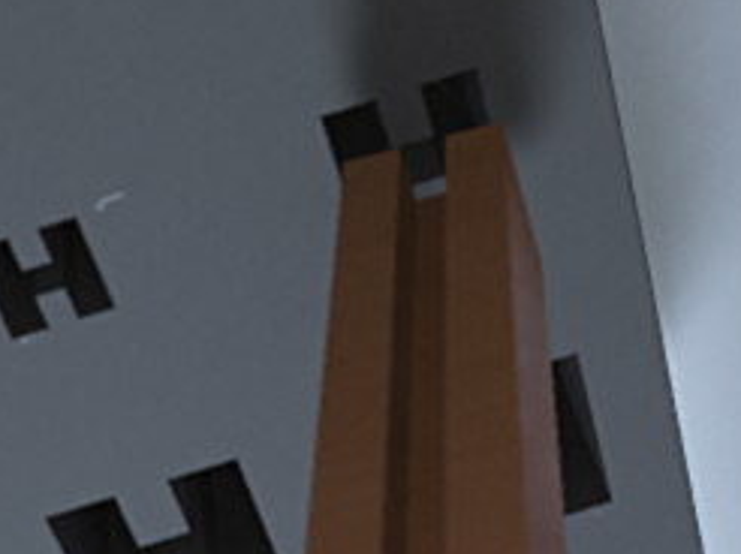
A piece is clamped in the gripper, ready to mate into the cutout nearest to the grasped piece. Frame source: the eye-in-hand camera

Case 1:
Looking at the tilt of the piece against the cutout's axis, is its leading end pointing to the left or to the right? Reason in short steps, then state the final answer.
Leading end at [444, 209]
50 mm back along its center line: [444, 516]
If it were straight, that would be at [561, 521]
The difference has a component of 106.9 px to the left
At about 13.01 px/mm, that's 106.9 / 13.01 = 8.2 mm
Its tail end leans asin(8.2 / 50) = 9° that way, so its leading end points to the right
=> right
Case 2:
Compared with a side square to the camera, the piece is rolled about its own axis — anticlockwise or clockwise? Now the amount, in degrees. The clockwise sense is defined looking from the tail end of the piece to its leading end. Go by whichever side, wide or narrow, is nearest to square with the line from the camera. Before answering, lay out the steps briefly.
Across its leading end, its midline runs from [377, 226] to [512, 192]
Square to the camera, that would run from [374, 209] to [514, 209]
So it's rolled about 16° anticlockwise
=> 16° anticlockwise
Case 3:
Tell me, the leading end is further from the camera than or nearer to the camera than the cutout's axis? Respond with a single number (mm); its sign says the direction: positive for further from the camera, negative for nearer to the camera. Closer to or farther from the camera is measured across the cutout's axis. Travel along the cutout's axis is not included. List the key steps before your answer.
Leading end at [444, 209], cutout at [418, 162]
Gap along the axis ≈ 6.3 mm
Pushed straight in, it lands at [433, 179]
Its miss has a component of 20.8 px further from the camera
Scale that way ≈ 8.8 px/mm
Offset = 20.8 / 8.8 = 2.4 mm
=> 2.4
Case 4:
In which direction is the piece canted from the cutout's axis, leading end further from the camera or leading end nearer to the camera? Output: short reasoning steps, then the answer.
Leading end at [444, 209]
50 mm back along its center line: [444, 516]
If it were straight, that would be at [561, 521]
The difference has a component of 38.7 px nearer to the camera
At about 9.89 px/mm, that's 38.7 / 9.89 = 3.9 mm
Its tail end leans asin(3.9 / 50) = 4° that way, so its leading end points further from the camera
=> further
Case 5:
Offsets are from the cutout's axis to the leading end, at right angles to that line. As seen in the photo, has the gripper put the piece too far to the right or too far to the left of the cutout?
It has put it too far to the right.
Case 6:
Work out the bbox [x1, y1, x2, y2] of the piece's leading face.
[361, 129, 525, 284]
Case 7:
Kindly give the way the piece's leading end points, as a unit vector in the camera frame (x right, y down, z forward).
[0.00, -0.61, 0.79]
